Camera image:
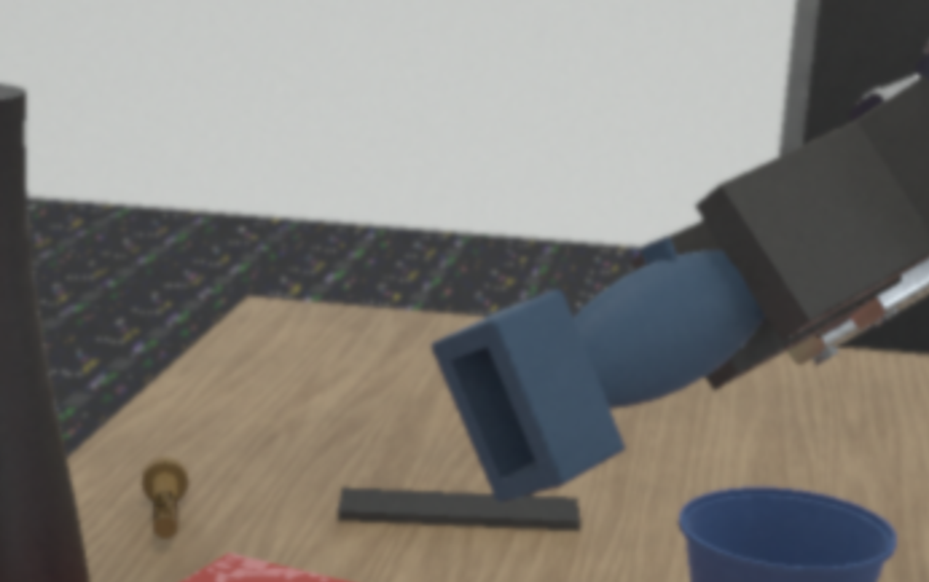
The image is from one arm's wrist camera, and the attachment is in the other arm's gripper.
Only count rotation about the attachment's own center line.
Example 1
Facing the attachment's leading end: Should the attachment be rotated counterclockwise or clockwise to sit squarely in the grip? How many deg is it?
counterclockwise, 15°
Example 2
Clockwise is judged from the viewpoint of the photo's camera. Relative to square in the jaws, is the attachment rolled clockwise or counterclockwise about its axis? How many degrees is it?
clockwise, 15°
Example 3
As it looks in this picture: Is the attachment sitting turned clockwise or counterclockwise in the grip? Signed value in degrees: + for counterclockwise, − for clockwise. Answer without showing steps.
-15
